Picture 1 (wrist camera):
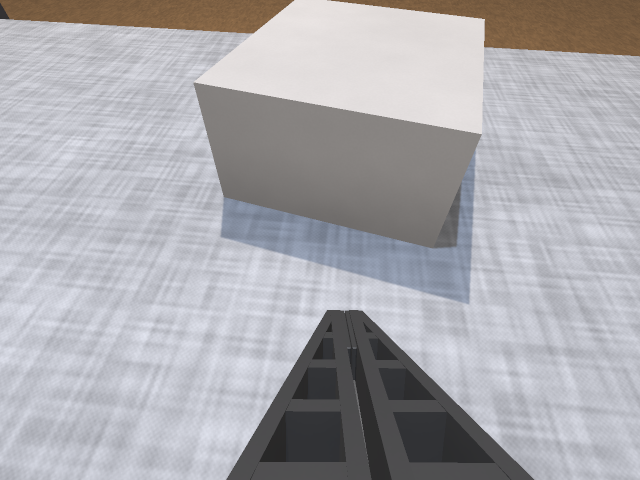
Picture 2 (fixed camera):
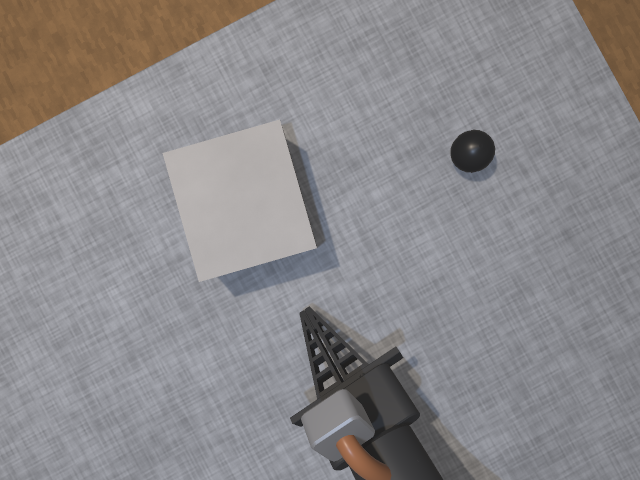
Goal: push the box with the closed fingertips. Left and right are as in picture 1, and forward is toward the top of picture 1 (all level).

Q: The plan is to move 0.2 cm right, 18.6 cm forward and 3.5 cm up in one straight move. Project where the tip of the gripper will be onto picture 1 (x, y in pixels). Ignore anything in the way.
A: (337, 20)

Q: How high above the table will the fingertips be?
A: 5.0 cm

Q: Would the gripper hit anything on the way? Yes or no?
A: Yes
